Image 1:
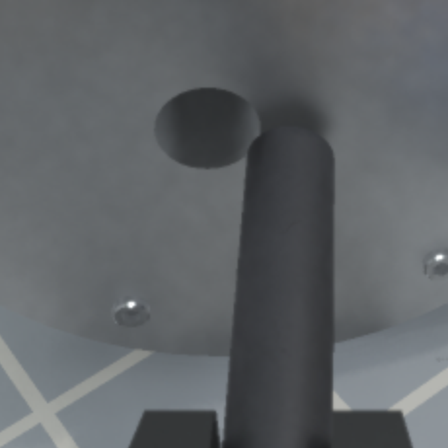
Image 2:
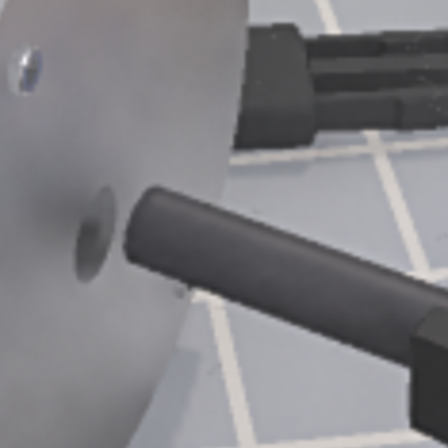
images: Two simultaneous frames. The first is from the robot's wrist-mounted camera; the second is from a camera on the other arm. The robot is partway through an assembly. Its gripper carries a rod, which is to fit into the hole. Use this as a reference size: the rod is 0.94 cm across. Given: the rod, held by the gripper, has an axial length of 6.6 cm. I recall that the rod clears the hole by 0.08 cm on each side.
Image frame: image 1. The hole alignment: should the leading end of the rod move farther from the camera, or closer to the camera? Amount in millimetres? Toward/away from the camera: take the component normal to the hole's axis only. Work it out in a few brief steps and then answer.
Image 1: tip at (290, 159), hole at (207, 129)
Image 2: tip at (144, 224), hole at (96, 235)
Let g be the gap along the axis, d the offset away from image 1's camera, and s the offset to the right in image 1
s ≈ 8.4 mm
In image 1 it looks 3.5 mm out along the axis: 0.64 g + 0.76 d - 0.04 s = 3.5
In image 2 it looks 5.0 mm out along the axis: 0.94 g + 0.21 d + 0.27 s = 5.0
Solving: g = 2.2 mm, d = 3.2 mm
Answer: 3.2 mm closer
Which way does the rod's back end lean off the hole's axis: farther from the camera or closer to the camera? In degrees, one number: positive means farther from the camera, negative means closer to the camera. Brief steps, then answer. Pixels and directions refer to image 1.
If it were straight, the rod would be seen about 42° from end-on
It's seen about 43° from end-on
Its back end leans 43 - 42 = 1° farther from the camera, so its tip points closer to the camera
Answer: 1
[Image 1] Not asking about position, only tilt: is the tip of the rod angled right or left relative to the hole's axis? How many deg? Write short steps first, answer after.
Tip at (290, 159)
30 mm back along its center line: (280, 393)
If it were straight, that would be at (321, 386)
The difference has a component of 41.6 px left
At about 11.33 px/mm, that's 41.6 / 11.33 = 3.7 mm
Its back end leans asin(3.7 / 30) = 7° that way, so its tip points right
Answer: 7° right
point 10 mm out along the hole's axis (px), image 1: (211, 195)
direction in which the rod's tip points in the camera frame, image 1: [0.00, -0.76, 0.65]
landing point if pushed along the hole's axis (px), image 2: (126, 219)
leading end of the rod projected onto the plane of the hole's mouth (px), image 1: (289, 146)
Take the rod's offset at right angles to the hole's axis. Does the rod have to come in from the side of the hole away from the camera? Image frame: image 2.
Yes
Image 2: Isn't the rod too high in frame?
Yes
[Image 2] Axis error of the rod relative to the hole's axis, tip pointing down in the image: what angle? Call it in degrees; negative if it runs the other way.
-5
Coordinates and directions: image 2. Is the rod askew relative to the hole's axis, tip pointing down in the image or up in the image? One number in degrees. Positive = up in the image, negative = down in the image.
5
